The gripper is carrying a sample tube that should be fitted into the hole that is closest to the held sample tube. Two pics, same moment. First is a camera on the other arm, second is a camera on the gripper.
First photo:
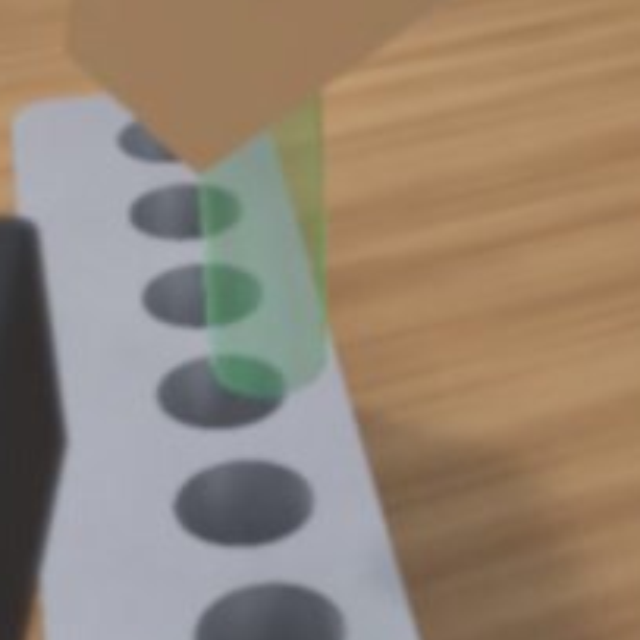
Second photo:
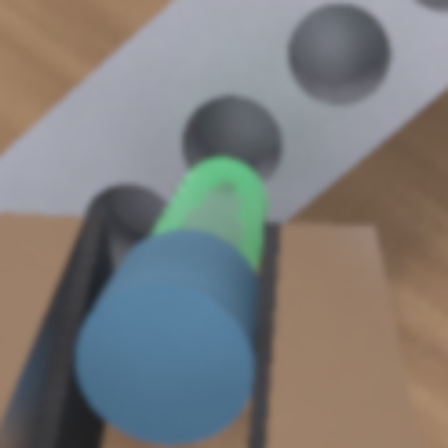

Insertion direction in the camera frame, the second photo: [0.03, -0.11, 0.99]

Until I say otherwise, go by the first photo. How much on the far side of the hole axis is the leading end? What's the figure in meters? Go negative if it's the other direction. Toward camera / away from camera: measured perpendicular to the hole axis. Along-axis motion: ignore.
-0.0015

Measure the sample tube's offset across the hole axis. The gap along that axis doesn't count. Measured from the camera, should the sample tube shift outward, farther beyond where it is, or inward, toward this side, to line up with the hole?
Outward
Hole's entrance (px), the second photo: (231, 145)
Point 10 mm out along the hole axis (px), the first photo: (240, 413)
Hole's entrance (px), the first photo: (244, 502)
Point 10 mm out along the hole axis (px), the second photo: (224, 162)
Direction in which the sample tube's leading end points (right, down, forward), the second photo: [0.03, -0.11, 0.99]
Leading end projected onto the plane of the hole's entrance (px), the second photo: (234, 169)
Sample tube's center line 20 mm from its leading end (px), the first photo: (261, 165)
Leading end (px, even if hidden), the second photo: (222, 200)
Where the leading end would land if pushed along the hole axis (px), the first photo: (274, 511)
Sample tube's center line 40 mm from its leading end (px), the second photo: (172, 343)
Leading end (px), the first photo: (268, 366)
